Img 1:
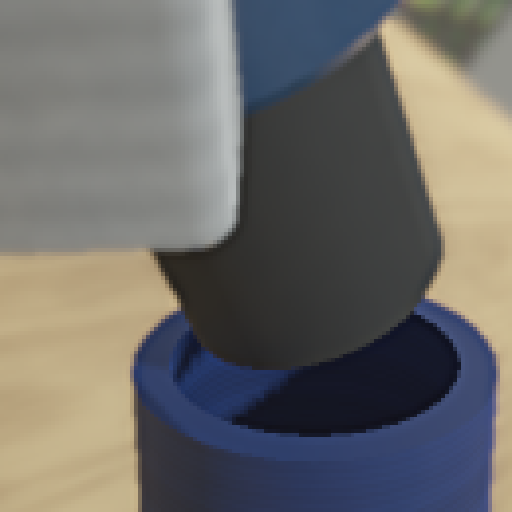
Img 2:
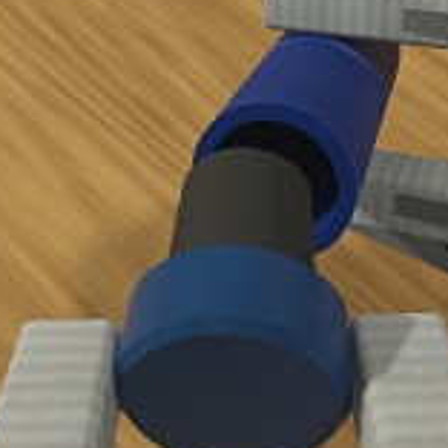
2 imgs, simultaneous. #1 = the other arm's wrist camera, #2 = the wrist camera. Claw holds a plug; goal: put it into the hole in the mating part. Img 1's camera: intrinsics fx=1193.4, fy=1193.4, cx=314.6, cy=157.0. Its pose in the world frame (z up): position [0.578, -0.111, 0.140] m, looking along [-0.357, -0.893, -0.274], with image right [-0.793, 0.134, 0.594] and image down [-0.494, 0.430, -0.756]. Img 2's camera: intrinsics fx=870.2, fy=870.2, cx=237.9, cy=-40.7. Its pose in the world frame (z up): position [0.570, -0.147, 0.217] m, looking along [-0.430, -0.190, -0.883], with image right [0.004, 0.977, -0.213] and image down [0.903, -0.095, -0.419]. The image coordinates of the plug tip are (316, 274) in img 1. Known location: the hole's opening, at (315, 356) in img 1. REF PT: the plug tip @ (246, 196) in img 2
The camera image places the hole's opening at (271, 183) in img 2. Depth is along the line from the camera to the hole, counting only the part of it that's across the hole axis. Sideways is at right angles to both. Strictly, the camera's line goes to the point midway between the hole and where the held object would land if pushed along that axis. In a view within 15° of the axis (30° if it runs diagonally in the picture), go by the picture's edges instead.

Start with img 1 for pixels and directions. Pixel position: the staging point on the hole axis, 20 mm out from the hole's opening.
(315, 3)

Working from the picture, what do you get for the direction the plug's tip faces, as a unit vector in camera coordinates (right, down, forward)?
[0.32, 0.81, 0.50]

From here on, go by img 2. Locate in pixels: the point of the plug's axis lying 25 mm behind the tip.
(231, 399)

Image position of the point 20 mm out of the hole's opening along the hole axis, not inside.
(223, 273)

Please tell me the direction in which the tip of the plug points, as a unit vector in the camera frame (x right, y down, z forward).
[0.06, -0.51, 0.86]

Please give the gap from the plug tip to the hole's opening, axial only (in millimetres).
4 mm

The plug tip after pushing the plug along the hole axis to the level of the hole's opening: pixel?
(255, 180)

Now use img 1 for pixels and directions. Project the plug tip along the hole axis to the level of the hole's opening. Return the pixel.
(316, 339)

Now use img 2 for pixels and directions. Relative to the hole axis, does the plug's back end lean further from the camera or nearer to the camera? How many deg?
further, 12°

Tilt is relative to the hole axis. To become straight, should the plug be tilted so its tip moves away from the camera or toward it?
It should be tilted so its tip moves away from the camera.

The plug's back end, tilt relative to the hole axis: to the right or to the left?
right

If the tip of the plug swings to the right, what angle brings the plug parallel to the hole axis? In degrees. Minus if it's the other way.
19

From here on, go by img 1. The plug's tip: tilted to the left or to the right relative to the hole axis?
right

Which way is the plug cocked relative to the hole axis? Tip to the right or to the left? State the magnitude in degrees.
right, 19°
